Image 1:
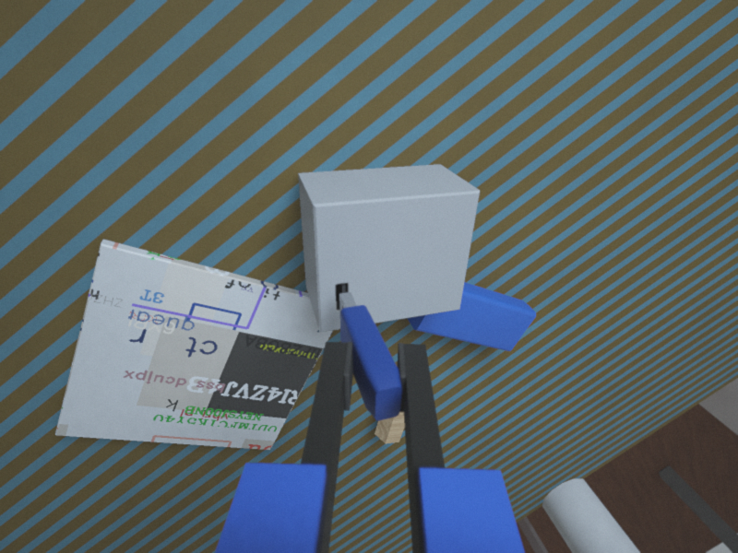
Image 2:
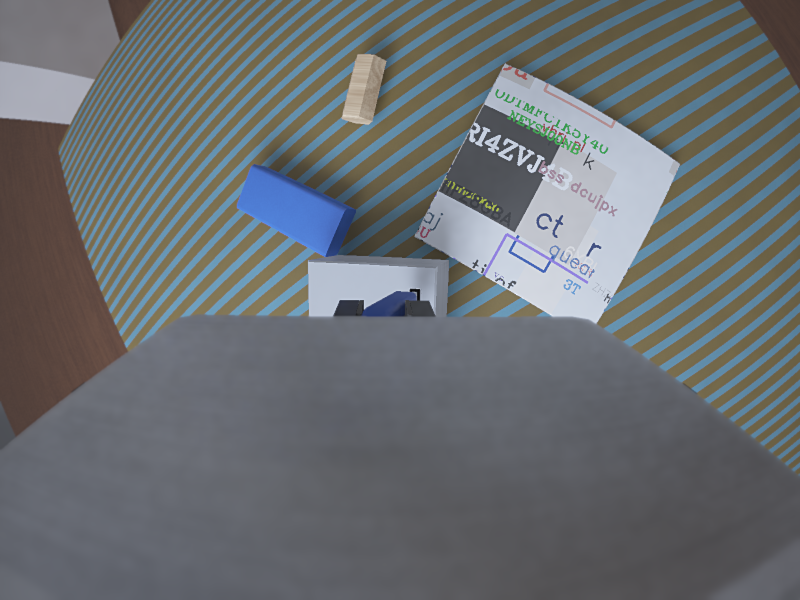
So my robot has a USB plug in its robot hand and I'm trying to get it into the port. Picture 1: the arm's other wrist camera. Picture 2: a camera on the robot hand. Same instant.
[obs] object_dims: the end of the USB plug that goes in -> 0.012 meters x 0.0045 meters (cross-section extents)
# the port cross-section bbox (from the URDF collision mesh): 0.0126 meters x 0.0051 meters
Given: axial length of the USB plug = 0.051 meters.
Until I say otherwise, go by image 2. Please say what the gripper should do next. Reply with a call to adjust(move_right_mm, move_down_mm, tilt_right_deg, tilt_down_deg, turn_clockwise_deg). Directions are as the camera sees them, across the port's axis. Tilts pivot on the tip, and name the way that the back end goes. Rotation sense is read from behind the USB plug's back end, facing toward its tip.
adjust(-0.2, -0.1, 0, 0, 0)
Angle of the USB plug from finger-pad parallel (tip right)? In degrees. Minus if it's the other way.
18
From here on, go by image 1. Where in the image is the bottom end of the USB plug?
(345, 305)
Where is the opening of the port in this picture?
(342, 296)
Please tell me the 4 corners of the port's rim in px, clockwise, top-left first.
(335, 284), (348, 282), (348, 308), (336, 310)
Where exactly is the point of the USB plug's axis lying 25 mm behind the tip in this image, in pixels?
(363, 346)
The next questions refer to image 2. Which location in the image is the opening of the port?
(414, 302)
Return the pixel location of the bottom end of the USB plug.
(411, 305)
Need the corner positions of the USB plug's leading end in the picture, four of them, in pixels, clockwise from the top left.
(407, 291), (417, 292), (416, 318), (406, 318)
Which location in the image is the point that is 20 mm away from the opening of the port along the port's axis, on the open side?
(403, 311)
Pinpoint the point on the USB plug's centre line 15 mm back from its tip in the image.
(402, 312)
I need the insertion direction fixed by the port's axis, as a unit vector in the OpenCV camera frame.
[0.27, -0.18, 0.95]
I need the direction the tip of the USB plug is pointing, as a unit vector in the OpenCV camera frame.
[0.28, -0.18, 0.94]
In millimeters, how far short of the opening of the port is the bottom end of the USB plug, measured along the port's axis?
6.3 mm
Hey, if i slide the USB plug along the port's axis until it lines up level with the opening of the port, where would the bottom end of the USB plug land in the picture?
(415, 302)
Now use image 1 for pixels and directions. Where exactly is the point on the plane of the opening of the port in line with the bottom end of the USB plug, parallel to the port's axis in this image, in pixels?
(341, 296)
